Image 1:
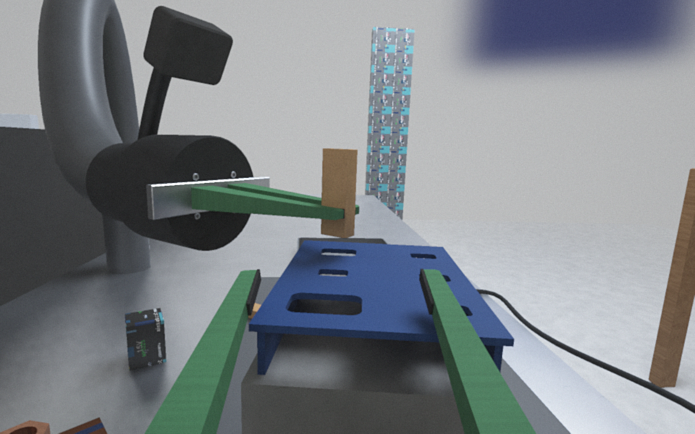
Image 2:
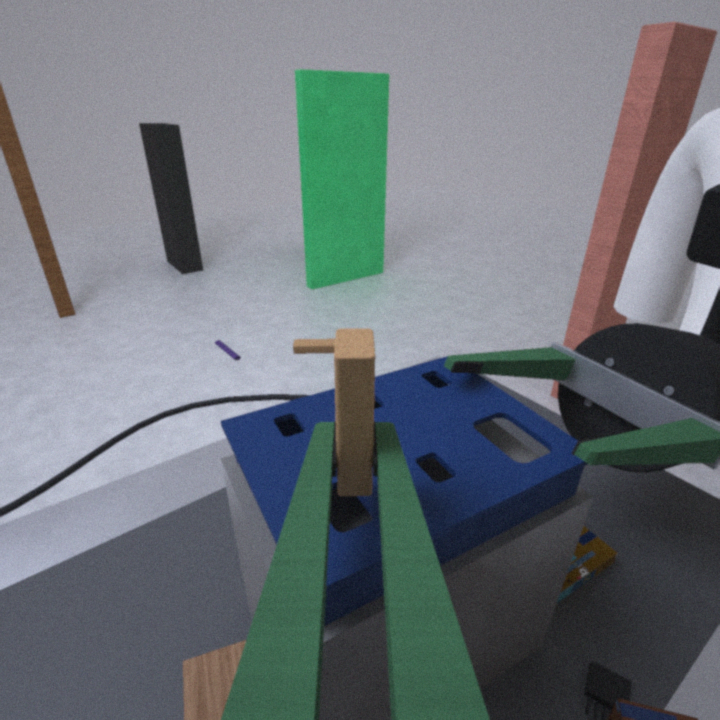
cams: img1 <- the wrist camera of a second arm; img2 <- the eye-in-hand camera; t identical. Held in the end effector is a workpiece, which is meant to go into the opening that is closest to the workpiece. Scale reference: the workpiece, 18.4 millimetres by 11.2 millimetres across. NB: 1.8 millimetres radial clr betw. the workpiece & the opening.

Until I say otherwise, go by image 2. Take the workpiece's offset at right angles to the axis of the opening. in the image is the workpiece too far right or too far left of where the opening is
too far right

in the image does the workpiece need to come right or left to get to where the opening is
left

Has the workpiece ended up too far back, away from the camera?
Yes

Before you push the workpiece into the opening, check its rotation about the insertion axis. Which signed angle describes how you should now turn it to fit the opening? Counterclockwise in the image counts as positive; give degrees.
+28°

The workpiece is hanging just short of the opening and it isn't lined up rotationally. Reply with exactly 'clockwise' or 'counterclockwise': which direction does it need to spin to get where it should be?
counterclockwise

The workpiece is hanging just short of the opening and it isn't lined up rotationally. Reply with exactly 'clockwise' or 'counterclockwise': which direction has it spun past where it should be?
clockwise
